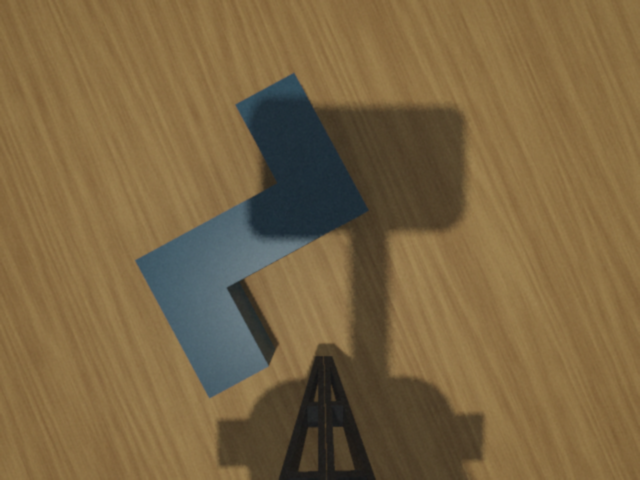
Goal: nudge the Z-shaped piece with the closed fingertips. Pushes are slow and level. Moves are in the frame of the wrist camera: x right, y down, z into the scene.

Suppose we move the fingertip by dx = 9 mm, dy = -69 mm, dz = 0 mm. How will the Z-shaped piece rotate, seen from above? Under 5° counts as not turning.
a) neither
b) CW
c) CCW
c
